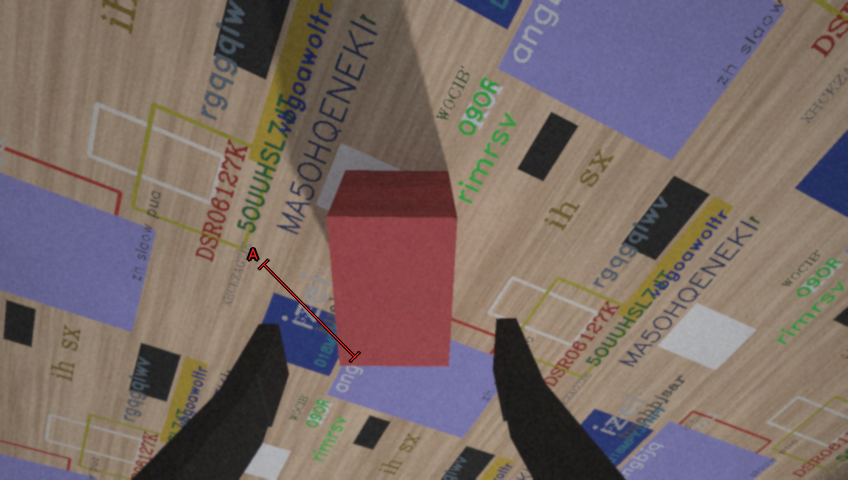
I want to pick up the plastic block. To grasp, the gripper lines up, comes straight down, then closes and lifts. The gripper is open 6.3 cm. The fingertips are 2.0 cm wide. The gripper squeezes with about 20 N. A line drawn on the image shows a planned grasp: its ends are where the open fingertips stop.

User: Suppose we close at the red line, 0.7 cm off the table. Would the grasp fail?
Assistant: Yes.

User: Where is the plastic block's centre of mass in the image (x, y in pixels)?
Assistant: (395, 265)
